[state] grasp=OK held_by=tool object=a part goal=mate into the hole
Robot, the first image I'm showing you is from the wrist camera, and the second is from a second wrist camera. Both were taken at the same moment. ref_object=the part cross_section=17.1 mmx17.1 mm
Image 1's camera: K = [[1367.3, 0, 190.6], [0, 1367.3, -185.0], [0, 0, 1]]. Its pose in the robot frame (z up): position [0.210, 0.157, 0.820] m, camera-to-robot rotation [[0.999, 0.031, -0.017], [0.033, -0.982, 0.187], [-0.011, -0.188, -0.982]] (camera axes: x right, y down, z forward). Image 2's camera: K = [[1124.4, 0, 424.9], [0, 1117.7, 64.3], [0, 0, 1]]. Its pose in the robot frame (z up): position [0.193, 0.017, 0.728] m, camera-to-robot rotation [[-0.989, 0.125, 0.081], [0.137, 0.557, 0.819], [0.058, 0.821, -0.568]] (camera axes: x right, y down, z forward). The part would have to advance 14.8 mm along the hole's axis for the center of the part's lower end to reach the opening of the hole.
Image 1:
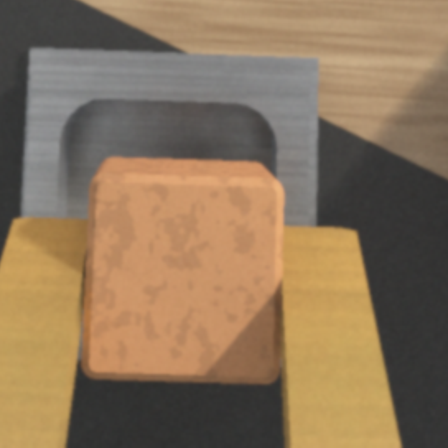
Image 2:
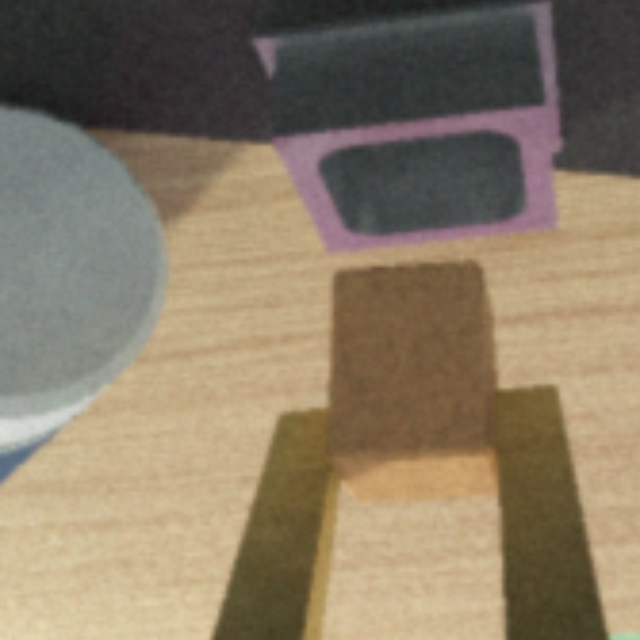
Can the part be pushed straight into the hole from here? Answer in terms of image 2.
Yes. It's lined up and straight, so slide it straight in.
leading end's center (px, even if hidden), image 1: (180, 245)
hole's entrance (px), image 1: (165, 212)
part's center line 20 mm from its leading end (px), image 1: (183, 275)
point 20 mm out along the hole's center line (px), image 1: (160, 232)
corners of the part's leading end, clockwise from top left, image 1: (106, 163), (259, 168), (255, 328), (99, 324)
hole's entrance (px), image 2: (426, 187)
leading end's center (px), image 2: (415, 292)
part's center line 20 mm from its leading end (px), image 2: (419, 465)
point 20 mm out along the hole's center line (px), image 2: (436, 338)
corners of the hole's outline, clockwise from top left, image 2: (308, 150), (517, 125), (530, 219), (349, 239)
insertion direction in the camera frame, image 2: [-0.06, -0.82, 0.57]
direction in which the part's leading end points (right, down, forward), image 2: [-0.02, -0.82, 0.57]
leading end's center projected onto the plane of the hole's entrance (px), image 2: (409, 182)
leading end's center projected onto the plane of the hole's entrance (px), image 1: (182, 229)

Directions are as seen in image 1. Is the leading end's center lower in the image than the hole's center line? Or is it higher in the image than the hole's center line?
lower

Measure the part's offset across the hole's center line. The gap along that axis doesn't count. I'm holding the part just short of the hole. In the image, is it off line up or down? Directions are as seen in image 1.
down
